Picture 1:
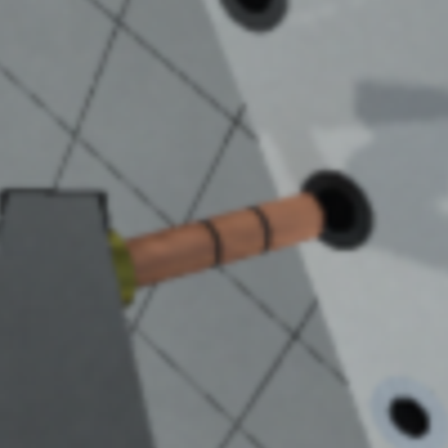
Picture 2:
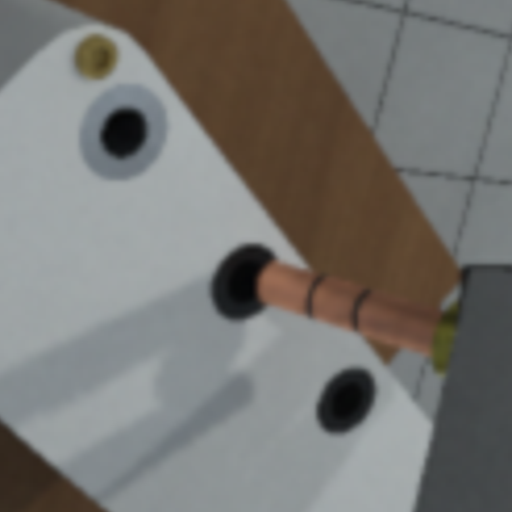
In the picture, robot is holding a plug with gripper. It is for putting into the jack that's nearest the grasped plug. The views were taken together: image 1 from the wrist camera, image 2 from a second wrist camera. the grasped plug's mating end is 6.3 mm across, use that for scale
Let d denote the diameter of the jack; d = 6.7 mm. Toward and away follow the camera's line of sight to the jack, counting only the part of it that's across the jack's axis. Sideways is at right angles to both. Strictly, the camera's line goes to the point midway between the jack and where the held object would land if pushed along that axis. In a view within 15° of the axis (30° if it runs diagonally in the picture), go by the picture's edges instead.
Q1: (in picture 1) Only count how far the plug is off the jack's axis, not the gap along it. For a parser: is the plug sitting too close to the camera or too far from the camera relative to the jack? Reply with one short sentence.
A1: It is too far from the camera.
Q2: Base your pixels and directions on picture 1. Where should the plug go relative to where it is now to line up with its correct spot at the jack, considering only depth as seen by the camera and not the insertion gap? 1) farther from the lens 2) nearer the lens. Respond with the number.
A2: 2
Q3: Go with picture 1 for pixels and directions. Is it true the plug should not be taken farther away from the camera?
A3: Yes
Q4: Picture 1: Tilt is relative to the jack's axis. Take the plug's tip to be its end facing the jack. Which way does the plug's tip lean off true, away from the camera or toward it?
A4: Toward
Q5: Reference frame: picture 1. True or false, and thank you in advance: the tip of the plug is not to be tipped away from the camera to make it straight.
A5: False
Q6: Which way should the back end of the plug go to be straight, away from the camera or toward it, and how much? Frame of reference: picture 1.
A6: Toward the camera, 12 degrees.
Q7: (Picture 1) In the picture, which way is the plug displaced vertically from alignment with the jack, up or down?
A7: Up
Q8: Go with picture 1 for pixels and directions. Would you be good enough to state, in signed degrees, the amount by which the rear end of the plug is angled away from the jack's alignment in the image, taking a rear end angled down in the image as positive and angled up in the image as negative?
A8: -16°
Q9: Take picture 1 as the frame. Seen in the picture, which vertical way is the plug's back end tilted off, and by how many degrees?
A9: Up, 16°
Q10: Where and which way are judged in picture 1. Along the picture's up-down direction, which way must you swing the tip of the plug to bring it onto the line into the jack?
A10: Upward
